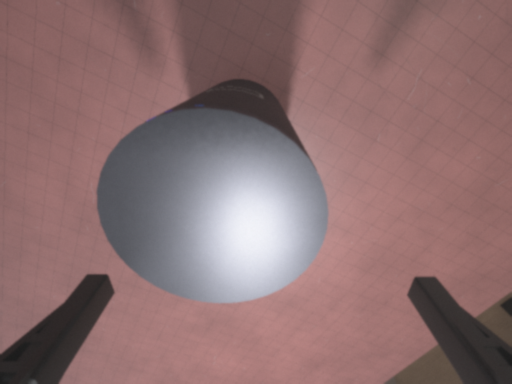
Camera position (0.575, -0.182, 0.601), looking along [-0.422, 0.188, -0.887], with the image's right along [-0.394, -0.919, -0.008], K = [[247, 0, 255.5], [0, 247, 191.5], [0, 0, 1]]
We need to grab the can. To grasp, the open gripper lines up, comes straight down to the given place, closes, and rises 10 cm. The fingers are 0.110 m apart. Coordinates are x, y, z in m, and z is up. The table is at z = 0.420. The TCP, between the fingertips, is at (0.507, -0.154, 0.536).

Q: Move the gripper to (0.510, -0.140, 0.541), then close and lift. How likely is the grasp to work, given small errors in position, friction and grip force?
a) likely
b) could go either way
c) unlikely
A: c

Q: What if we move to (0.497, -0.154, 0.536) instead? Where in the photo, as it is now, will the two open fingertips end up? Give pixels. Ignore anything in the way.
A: (129, 300) and (413, 303)

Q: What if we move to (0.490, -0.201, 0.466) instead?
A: (251, 191) and (431, 192)
